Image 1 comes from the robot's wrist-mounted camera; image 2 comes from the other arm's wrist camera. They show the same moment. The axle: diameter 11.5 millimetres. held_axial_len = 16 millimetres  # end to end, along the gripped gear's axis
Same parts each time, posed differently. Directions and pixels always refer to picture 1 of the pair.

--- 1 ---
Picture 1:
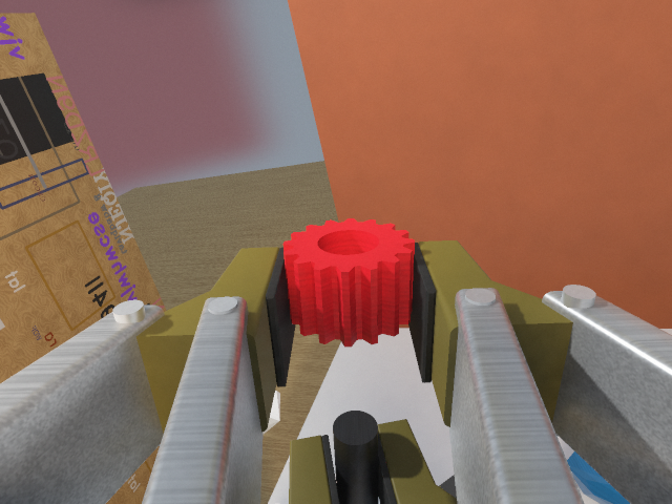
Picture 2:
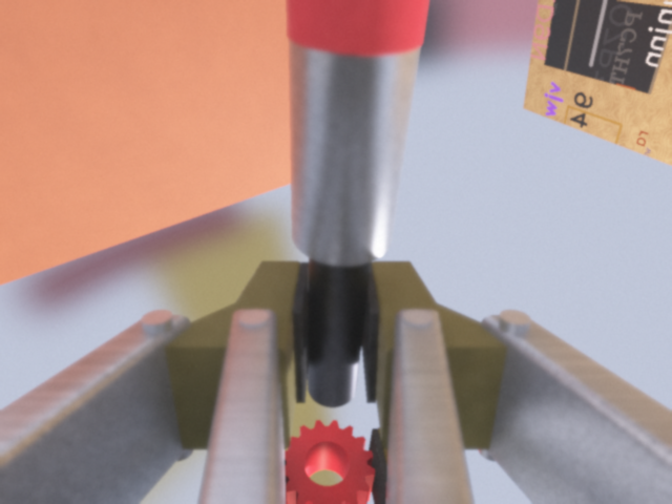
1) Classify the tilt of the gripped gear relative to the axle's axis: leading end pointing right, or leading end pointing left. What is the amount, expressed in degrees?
0°
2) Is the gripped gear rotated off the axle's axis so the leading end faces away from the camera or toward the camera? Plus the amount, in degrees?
0°
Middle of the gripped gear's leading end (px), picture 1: [350, 309]
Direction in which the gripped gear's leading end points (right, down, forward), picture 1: [0.05, 0.91, 0.42]

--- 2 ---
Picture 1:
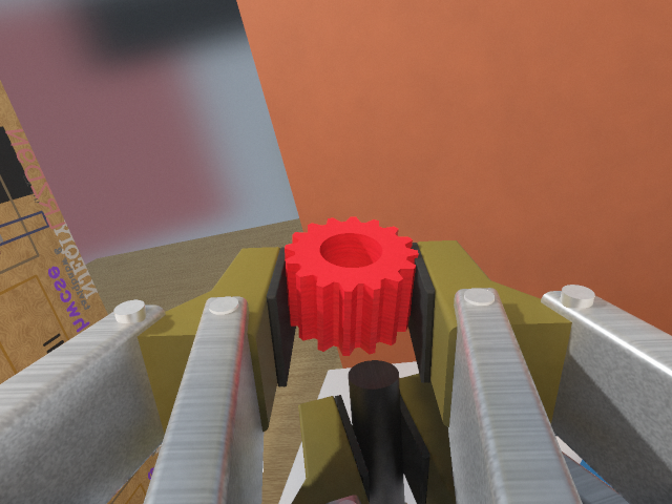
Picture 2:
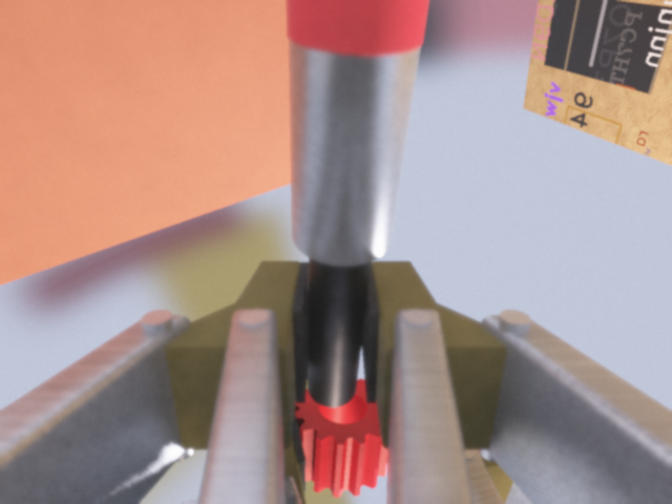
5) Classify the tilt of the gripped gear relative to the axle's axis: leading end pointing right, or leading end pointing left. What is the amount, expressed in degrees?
Left, 5°
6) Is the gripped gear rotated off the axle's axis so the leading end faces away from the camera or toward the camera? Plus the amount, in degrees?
Away, 16°
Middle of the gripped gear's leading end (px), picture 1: [349, 310]
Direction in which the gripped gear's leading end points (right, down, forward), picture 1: [-0.01, 0.83, 0.56]

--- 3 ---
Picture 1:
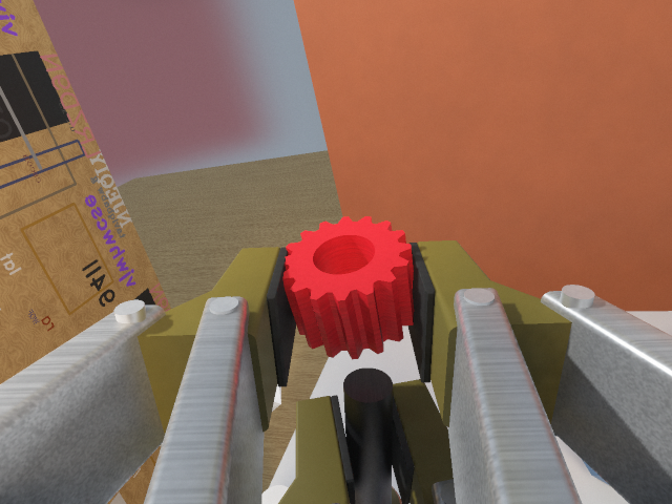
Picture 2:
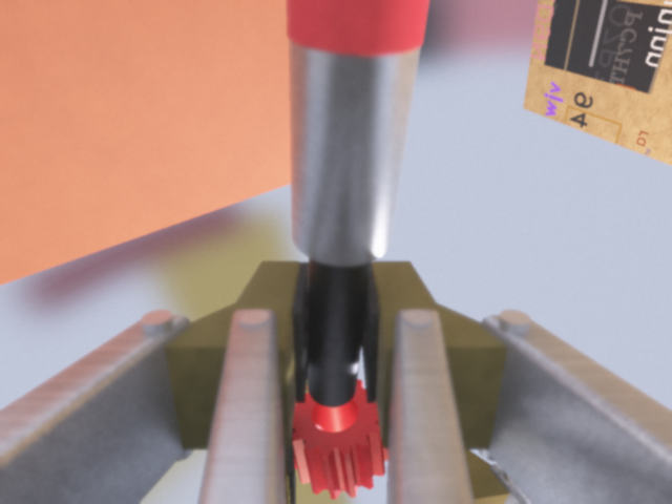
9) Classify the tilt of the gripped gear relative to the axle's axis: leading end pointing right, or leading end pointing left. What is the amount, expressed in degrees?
Right, 7°
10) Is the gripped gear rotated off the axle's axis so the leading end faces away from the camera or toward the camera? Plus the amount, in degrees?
Away, 12°
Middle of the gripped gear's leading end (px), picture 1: [355, 310]
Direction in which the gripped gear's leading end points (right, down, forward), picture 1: [0.18, 0.78, 0.60]
